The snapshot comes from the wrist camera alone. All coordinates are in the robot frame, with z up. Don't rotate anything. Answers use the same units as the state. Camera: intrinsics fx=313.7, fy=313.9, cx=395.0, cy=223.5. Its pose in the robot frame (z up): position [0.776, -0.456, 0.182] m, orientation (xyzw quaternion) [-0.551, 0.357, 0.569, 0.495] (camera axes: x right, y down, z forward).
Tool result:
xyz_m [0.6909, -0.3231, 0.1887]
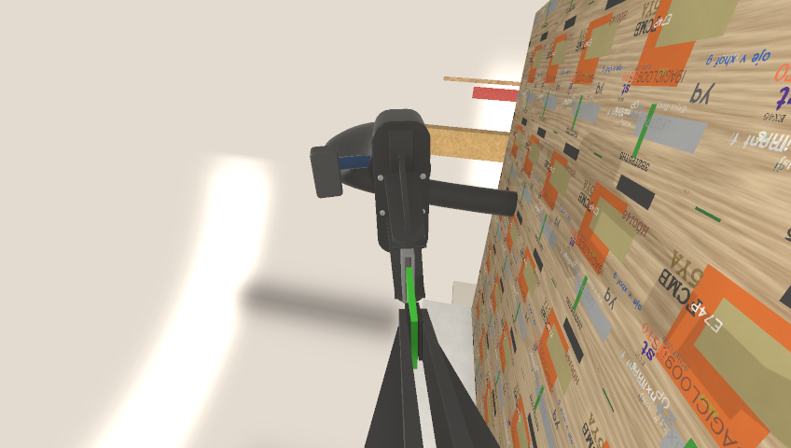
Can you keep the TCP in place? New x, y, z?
[0.6909, -0.3231, 0.1887]
